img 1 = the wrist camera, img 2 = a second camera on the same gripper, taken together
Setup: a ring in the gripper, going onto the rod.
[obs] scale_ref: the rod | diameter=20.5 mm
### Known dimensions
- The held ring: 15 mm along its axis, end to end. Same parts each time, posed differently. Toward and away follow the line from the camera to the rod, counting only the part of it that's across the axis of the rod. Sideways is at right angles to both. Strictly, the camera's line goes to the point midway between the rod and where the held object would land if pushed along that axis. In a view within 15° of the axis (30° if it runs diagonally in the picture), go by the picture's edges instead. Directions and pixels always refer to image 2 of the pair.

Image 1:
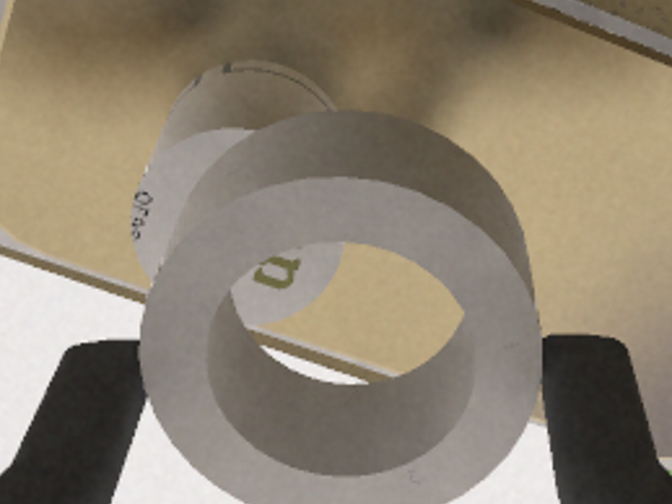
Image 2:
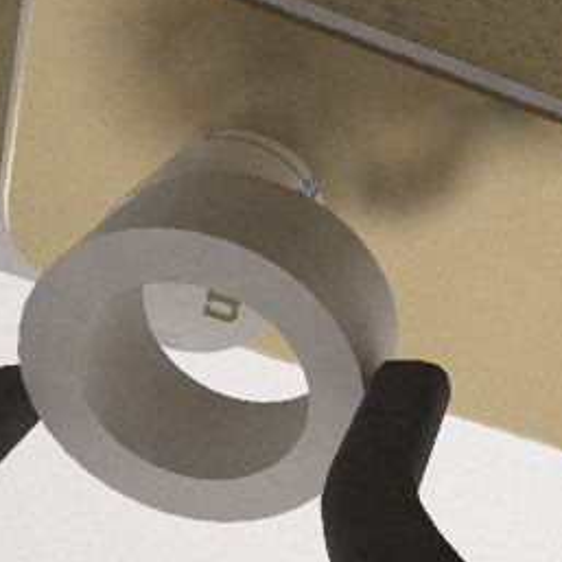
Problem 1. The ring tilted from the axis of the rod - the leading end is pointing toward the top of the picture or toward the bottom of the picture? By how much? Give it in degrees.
up, 1 deg
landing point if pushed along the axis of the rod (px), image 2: (280, 268)

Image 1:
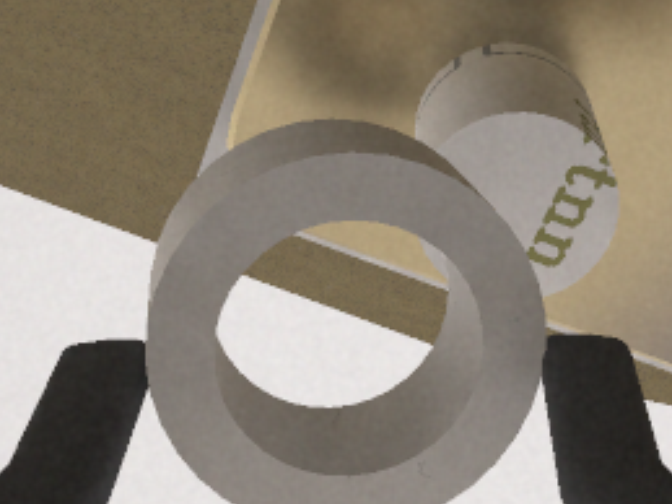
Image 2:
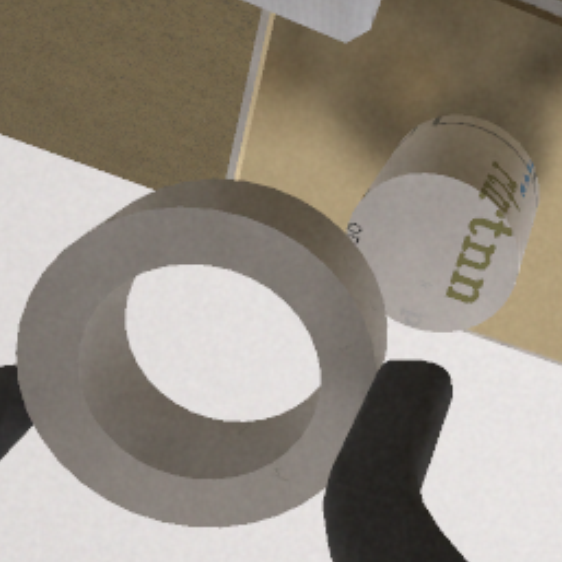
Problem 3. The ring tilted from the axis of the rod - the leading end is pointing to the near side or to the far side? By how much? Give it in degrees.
far side, 14 deg
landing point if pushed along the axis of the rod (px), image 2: (285, 258)

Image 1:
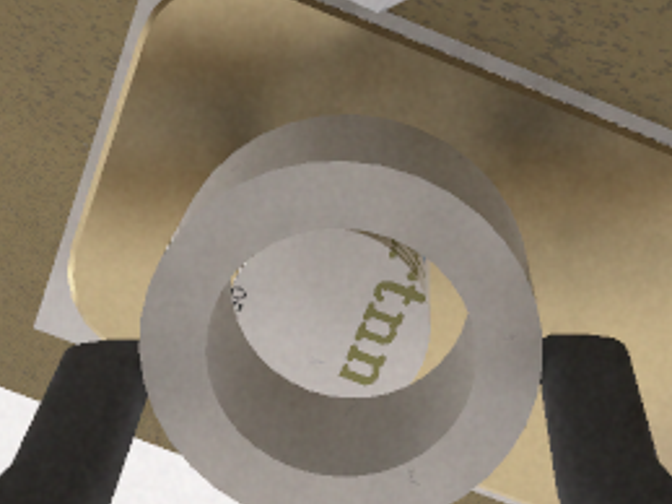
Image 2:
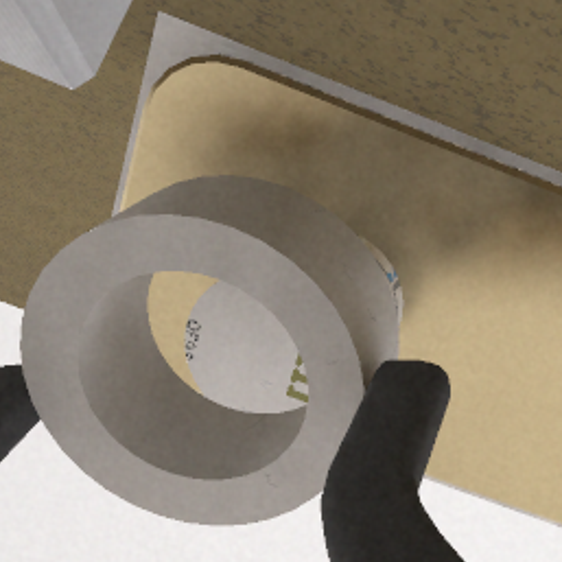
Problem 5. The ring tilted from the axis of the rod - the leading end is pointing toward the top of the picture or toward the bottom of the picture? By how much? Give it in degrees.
up, 3 deg
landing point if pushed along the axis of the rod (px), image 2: (289, 288)

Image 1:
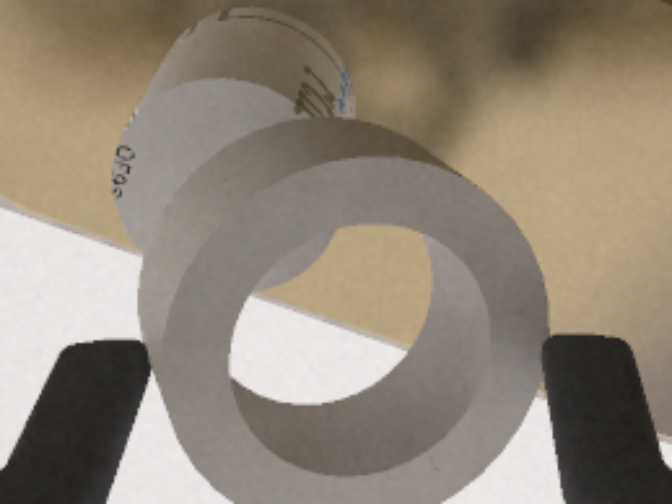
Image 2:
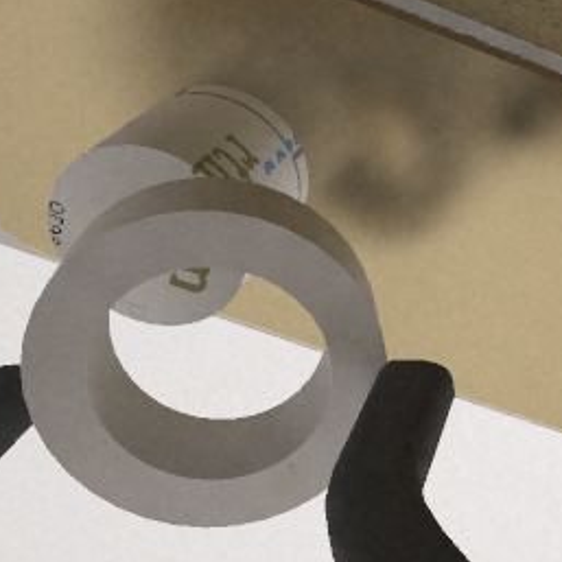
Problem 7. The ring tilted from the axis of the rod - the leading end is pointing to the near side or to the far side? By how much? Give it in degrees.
far side, 18 deg
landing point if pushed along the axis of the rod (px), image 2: (238, 303)

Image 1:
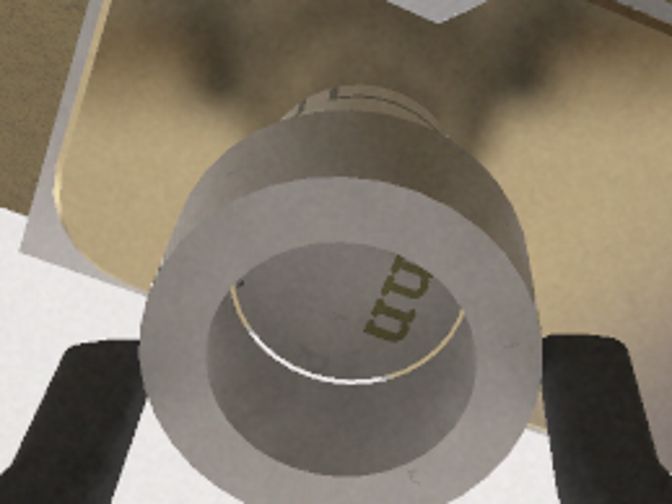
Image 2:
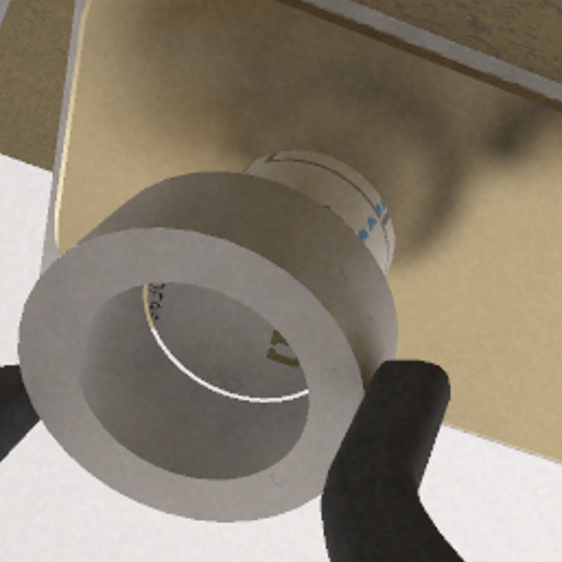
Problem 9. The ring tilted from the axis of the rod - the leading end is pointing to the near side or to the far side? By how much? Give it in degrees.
0 deg
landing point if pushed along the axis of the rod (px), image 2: (247, 314)
